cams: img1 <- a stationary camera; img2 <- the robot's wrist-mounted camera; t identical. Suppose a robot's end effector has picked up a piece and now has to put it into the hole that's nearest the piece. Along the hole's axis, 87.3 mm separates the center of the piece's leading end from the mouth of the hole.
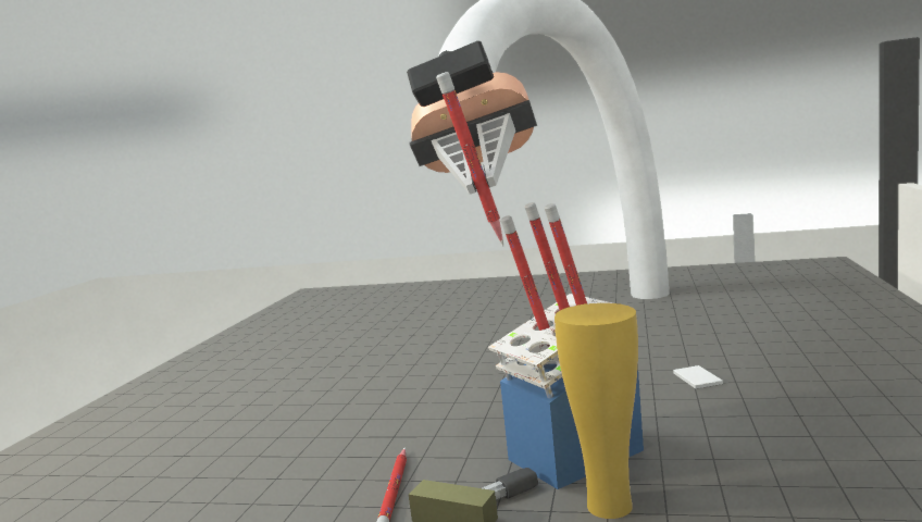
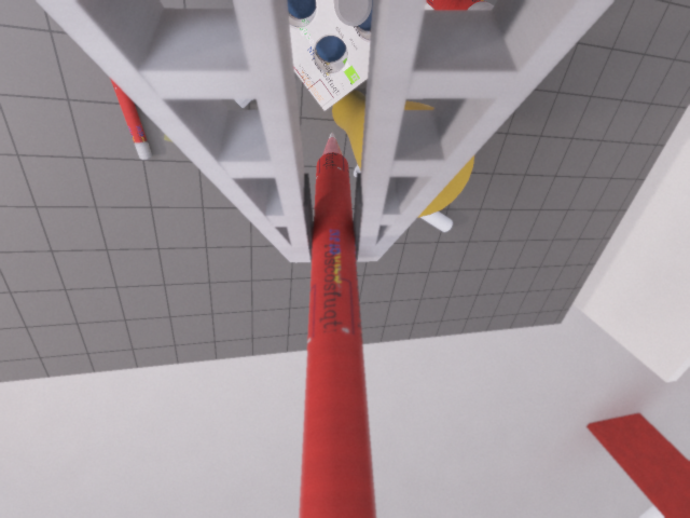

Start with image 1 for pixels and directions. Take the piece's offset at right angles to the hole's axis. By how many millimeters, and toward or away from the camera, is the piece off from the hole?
1.2 mm toward the camera.
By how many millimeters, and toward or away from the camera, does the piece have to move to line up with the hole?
1.2 mm away from the camera.
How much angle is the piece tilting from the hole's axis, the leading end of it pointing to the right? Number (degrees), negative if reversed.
0
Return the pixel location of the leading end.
(503, 246)
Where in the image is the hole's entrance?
(539, 346)
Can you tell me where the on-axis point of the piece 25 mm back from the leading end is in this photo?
(492, 215)
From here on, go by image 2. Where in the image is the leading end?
(332, 133)
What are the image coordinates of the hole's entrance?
(331, 55)
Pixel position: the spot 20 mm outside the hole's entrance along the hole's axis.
(331, 67)
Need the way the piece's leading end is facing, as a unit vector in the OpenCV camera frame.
[-0.03, -0.69, 0.73]
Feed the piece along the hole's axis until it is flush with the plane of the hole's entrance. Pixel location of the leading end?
(331, 58)
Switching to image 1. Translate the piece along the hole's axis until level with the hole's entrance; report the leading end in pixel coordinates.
(539, 347)
